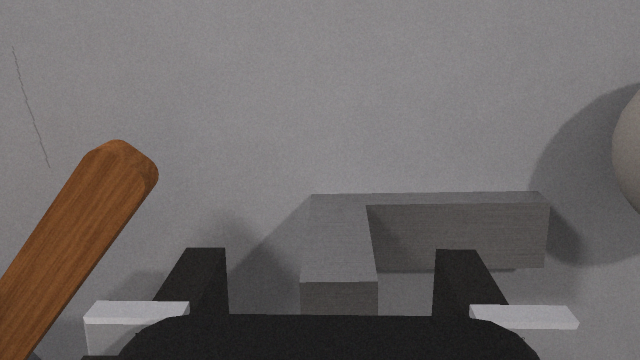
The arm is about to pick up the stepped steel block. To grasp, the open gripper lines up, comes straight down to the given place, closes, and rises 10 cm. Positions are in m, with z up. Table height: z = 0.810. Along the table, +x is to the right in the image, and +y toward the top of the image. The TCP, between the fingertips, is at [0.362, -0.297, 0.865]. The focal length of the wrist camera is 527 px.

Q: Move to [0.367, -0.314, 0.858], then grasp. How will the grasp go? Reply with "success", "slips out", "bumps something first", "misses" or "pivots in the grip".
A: success

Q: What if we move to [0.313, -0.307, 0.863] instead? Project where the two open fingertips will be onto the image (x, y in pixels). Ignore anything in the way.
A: [77, 305] and [274, 307]
